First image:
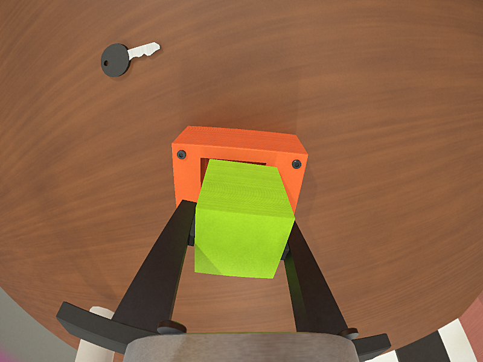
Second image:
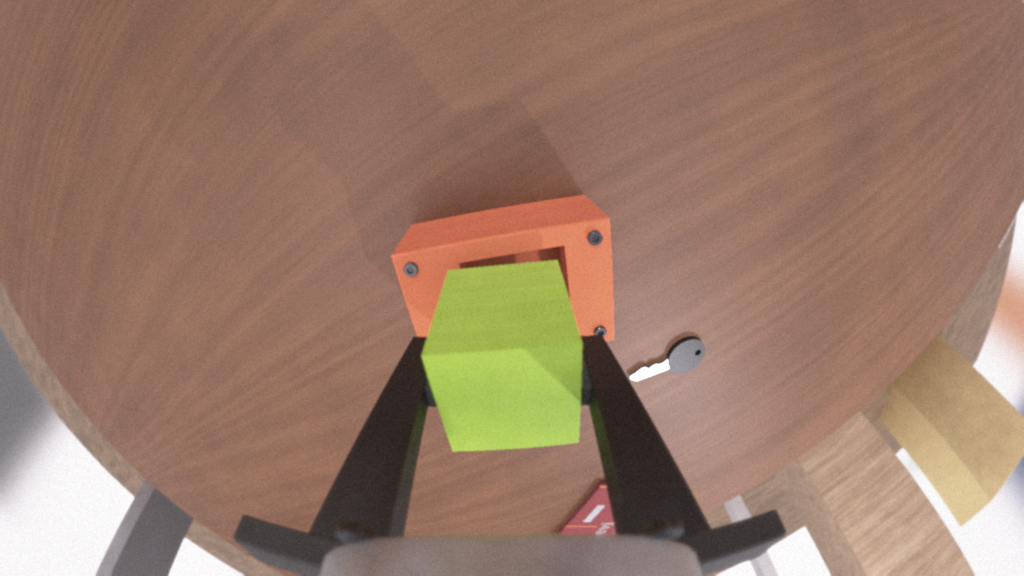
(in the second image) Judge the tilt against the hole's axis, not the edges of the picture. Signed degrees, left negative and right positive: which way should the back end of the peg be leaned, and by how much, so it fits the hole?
+2°

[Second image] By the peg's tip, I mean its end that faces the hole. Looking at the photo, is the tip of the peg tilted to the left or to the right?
To the right.

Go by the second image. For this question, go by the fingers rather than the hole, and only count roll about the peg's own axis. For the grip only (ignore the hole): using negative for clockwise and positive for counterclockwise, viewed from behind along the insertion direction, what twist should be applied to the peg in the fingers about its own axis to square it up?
-5°

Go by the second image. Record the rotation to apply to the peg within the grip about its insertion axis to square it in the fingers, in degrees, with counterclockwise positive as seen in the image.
-5°

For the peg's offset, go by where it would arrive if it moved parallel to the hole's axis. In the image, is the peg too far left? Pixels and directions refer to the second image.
Yes

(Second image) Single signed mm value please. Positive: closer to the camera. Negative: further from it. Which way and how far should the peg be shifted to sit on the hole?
1

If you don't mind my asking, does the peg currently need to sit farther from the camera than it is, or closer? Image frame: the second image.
closer

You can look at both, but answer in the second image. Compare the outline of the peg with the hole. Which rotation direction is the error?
Clockwise

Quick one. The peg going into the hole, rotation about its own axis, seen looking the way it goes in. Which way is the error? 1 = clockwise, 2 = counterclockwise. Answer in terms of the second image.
1

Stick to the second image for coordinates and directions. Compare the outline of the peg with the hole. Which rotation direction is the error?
Clockwise
